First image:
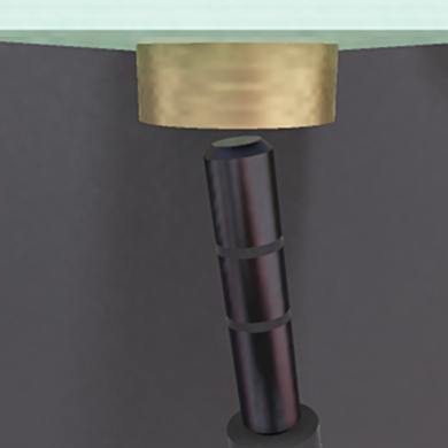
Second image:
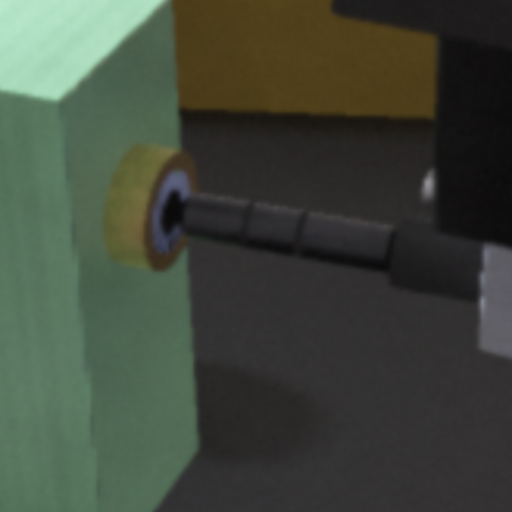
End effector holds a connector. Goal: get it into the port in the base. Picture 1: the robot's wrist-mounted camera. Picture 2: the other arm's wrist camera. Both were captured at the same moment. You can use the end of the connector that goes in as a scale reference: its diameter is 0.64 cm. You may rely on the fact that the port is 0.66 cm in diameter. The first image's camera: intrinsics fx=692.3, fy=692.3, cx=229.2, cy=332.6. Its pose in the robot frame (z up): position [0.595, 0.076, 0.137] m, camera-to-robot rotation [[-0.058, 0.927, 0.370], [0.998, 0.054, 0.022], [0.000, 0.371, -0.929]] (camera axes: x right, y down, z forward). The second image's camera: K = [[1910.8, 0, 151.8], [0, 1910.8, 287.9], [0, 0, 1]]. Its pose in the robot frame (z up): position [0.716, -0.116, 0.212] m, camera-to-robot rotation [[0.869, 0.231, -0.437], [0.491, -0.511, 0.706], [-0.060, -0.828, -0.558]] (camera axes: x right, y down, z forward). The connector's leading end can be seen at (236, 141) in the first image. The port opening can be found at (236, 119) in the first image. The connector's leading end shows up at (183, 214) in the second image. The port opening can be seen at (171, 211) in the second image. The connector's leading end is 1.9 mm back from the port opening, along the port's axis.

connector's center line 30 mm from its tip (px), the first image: (272, 424)
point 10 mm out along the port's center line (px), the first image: (236, 230)
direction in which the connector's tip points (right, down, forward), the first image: [-0.13, -0.90, -0.42]
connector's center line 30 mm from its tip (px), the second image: (397, 251)
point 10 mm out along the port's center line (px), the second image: (237, 225)
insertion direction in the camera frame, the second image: [-0.90, -0.20, 0.39]
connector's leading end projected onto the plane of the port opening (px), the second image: (171, 211)
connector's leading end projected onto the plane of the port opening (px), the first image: (236, 119)
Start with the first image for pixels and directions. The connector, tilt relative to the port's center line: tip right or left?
left
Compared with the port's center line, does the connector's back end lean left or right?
right
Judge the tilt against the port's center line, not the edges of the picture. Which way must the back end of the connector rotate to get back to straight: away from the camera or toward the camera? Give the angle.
Toward the camera, 3°
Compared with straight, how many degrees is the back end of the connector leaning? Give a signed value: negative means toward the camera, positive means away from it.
+3°
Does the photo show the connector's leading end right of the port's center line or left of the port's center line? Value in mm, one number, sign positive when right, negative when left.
0.0
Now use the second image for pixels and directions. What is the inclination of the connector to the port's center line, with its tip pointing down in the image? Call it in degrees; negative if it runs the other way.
2
